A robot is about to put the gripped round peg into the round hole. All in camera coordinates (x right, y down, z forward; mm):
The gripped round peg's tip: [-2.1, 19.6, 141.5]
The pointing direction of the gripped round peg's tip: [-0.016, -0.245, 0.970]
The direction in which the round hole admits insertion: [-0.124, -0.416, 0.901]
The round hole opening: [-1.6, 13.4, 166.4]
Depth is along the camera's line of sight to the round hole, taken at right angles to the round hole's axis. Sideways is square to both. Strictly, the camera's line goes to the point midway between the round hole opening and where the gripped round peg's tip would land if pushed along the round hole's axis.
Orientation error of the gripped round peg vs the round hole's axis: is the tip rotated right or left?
Right
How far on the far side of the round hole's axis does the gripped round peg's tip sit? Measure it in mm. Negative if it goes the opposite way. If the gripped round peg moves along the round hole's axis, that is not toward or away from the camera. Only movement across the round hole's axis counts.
-5.4
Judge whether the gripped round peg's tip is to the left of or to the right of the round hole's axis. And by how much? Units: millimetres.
2.7 mm left
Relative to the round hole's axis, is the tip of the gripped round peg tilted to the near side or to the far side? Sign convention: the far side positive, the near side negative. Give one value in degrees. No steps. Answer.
12
